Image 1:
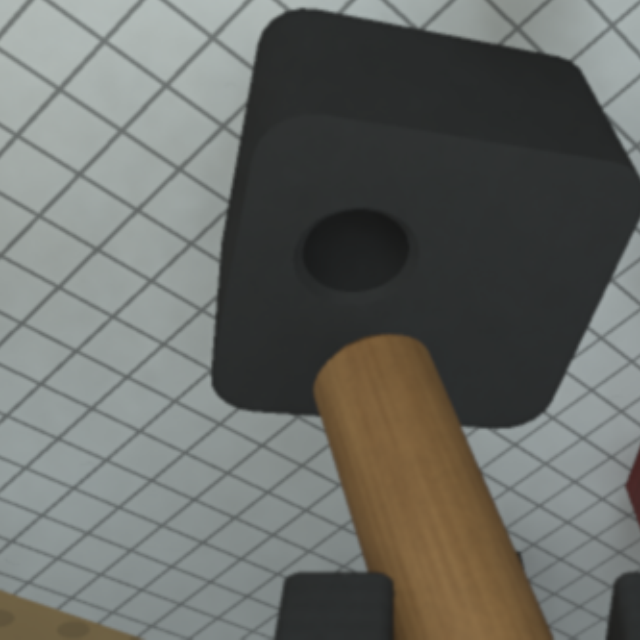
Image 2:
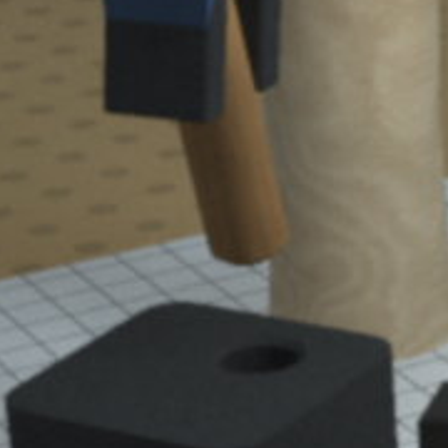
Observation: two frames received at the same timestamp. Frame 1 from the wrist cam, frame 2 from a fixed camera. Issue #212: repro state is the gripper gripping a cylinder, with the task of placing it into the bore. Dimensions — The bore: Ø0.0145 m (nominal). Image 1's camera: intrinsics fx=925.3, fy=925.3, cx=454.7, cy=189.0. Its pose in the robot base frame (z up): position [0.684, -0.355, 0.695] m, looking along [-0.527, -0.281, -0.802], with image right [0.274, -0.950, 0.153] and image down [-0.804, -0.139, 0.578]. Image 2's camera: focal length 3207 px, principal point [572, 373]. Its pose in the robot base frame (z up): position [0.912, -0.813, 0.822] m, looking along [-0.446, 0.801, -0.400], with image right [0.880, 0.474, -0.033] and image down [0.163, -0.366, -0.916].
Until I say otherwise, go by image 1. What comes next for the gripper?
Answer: Tilt the cylinder's rear end 11 degrees to the left and 5 degrees nearer to the camera, pivoting on its tip. Then push it straight in.
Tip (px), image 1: [368, 365]
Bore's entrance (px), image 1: [356, 258]
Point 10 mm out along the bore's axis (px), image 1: [362, 308]
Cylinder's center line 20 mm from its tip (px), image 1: [422, 510]
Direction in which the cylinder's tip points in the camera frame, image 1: [-0.34, -0.61, 0.71]
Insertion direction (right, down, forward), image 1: [-0.15, -0.58, 0.80]
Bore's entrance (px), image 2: [258, 354]
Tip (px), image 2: [251, 251]
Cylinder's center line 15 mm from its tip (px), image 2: [233, 178]
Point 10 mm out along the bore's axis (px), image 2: [254, 303]
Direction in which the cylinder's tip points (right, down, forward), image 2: [0.15, 0.82, 0.55]
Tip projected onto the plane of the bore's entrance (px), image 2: [259, 354]
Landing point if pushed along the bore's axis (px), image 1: [357, 257]

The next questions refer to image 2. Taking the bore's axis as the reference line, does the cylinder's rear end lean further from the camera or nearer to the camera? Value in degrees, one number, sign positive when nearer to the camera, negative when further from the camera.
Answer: 9

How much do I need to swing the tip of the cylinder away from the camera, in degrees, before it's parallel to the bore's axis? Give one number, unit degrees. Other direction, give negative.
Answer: -9
